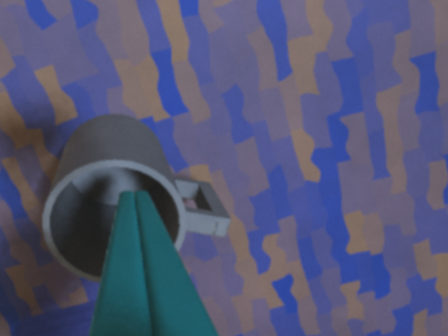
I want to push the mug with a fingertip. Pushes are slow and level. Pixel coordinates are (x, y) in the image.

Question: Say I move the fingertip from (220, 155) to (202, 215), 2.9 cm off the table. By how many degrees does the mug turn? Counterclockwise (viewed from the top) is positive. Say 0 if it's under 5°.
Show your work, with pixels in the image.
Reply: In the image, it goes mostly down.
The center of mass is at (123, 185).
The push's line passes right of the center of mass.
Pushing down, right of the center of mass, turns it clockwise.
Answer: -24
